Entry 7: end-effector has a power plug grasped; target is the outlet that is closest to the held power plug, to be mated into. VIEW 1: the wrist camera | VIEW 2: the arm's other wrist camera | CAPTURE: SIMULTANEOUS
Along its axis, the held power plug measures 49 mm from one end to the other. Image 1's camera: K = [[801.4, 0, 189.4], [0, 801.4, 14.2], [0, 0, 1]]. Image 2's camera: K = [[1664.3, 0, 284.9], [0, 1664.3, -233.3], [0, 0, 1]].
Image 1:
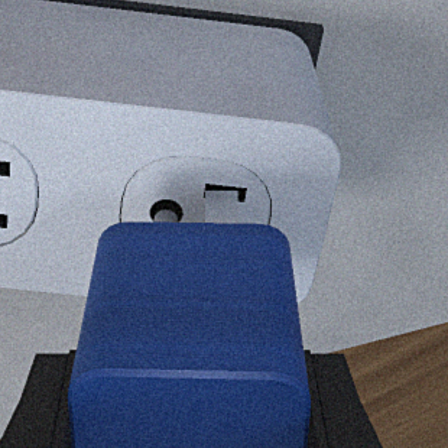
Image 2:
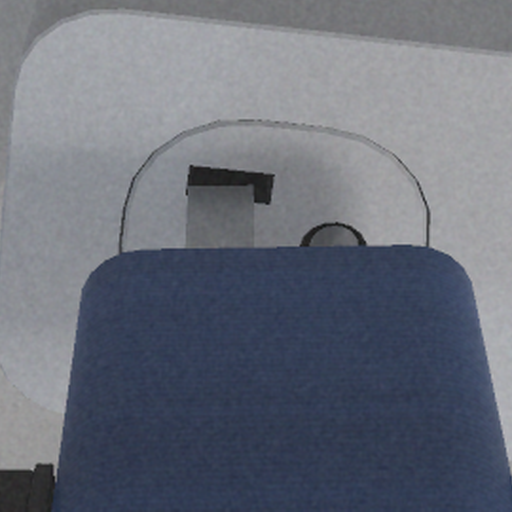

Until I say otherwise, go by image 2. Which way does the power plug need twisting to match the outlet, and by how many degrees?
Clockwise, 7°
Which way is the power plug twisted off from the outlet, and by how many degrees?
Counterclockwise, 7°
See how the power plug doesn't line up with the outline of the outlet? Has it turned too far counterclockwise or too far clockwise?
counterclockwise
